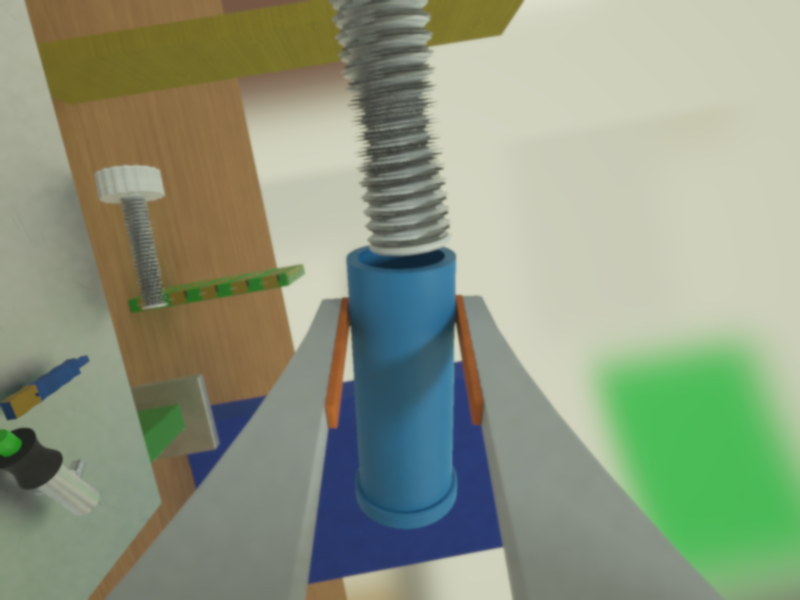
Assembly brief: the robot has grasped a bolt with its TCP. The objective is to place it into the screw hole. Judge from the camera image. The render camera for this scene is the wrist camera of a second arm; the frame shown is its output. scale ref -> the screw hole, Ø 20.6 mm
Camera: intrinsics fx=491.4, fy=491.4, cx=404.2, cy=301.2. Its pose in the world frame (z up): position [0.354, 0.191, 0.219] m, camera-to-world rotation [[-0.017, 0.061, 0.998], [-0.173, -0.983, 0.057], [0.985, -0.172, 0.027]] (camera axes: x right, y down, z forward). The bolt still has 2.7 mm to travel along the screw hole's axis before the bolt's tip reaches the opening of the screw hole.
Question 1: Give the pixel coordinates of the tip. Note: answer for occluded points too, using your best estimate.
(410, 244)

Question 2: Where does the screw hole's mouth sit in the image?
(401, 255)

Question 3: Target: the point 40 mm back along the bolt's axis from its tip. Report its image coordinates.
(386, 54)

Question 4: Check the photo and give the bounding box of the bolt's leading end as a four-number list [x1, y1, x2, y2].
[372, 235, 449, 255]

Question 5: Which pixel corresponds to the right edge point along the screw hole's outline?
(445, 254)

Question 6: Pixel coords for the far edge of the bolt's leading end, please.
(410, 236)

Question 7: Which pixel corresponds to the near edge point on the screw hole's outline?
(401, 269)

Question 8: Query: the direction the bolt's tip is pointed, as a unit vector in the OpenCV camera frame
[0.13, 0.93, 0.34]

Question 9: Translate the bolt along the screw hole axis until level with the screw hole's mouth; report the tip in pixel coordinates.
(410, 255)

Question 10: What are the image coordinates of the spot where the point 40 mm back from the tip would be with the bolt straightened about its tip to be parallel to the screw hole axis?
(407, 52)

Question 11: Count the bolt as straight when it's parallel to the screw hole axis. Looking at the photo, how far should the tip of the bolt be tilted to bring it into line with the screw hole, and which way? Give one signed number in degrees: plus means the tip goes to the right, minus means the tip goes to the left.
-6°

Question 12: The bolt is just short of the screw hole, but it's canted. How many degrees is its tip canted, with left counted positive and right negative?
-6°

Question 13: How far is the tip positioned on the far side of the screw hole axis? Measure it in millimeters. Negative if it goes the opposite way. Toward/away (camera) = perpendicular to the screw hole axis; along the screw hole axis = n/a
0

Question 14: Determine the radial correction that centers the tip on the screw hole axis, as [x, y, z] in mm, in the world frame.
[0.4, 0.5, -2.2]

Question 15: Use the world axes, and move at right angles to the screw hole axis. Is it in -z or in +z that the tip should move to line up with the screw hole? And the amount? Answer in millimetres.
-z, 2 mm

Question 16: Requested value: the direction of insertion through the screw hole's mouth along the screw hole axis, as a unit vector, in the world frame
[0.43, -0.89, -0.13]

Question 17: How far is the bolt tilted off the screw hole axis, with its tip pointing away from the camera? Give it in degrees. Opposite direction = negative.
-2

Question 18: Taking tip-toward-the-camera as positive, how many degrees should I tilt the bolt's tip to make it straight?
-2 degrees
